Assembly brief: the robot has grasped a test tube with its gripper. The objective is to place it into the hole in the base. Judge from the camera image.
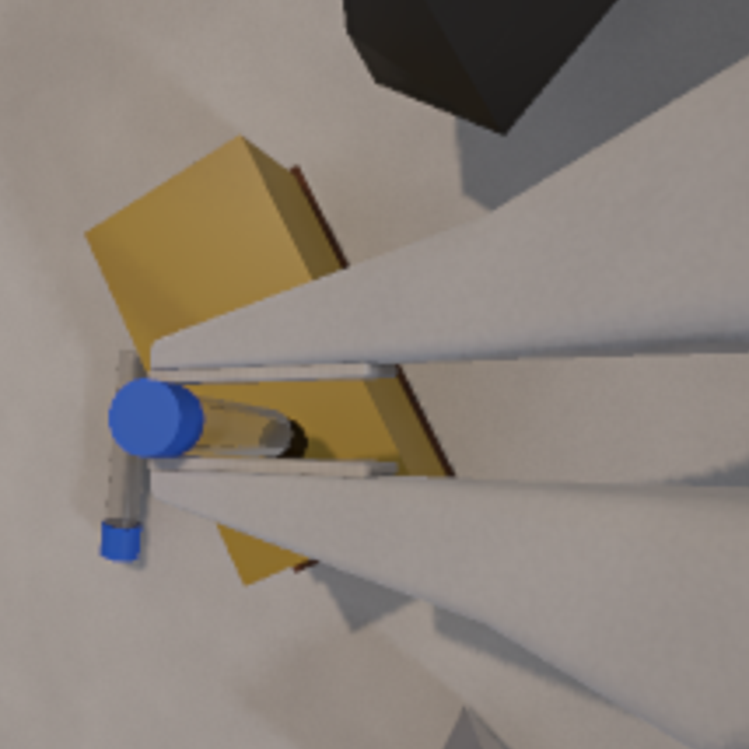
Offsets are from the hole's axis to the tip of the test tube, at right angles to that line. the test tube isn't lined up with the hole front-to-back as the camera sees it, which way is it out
forward, toward the camera
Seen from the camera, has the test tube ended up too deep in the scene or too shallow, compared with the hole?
Too shallow
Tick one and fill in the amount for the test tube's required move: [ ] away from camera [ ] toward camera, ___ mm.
Away from camera, 2 mm
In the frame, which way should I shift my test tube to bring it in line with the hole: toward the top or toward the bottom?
bottom
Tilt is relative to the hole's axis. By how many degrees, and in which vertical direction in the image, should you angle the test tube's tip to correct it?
2.9° up
